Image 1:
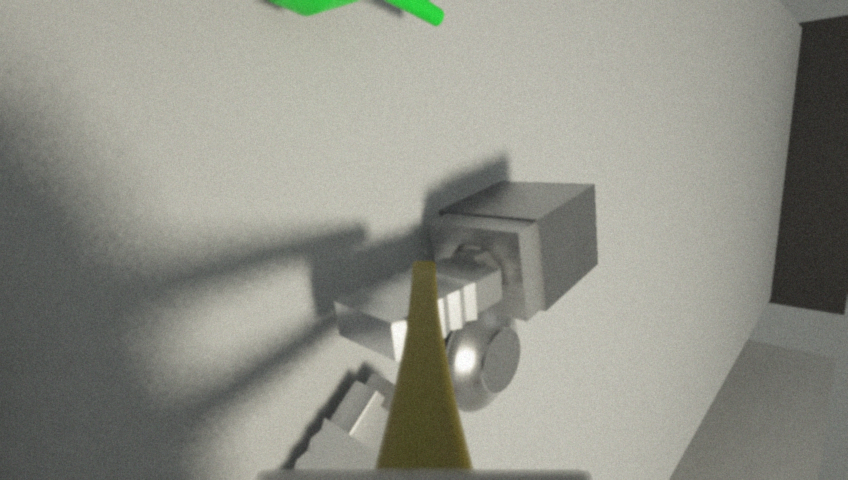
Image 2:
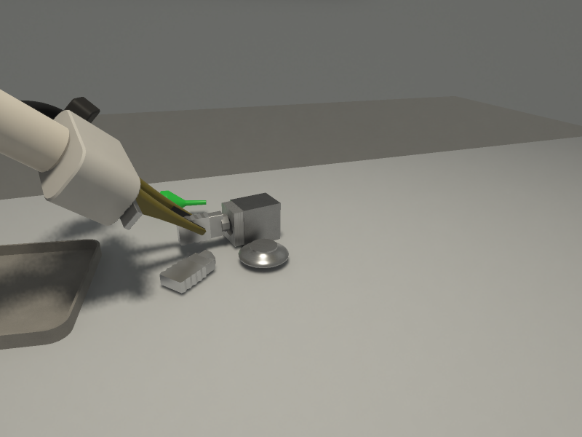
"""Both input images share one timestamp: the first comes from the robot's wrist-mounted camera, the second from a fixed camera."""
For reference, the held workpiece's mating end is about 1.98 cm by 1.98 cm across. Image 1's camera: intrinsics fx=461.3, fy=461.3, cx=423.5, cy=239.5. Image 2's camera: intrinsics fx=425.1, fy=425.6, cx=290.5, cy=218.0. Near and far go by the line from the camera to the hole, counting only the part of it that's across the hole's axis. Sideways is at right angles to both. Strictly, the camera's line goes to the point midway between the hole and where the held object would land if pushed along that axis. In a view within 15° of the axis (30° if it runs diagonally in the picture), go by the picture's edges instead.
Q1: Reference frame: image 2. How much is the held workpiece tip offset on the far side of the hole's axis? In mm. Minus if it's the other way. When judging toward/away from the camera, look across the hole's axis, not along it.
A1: -1.9
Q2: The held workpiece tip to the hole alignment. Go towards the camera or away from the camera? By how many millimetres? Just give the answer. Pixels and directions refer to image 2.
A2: 1.9 mm away
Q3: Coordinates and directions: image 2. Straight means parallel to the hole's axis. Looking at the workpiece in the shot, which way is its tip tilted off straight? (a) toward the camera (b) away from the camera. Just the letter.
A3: a
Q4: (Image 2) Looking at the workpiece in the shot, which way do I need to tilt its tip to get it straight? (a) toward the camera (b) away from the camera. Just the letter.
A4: b
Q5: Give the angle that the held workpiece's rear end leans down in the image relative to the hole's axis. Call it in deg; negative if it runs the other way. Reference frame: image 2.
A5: -1
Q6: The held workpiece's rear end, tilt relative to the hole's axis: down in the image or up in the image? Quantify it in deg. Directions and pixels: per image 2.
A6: 1 deg up
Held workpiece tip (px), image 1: [481, 273]
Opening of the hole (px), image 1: [472, 271]
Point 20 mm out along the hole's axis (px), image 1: [440, 292]
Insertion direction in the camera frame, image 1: [0.67, -0.35, 0.66]
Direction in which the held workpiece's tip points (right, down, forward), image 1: [0.70, -0.25, 0.67]
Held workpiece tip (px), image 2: [227, 222]
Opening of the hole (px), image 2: [228, 226]
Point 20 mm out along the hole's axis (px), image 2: [213, 229]
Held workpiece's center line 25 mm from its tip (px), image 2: [207, 226]
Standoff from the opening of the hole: 1.2 mm
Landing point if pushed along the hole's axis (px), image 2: [228, 221]
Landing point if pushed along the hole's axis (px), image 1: [483, 271]
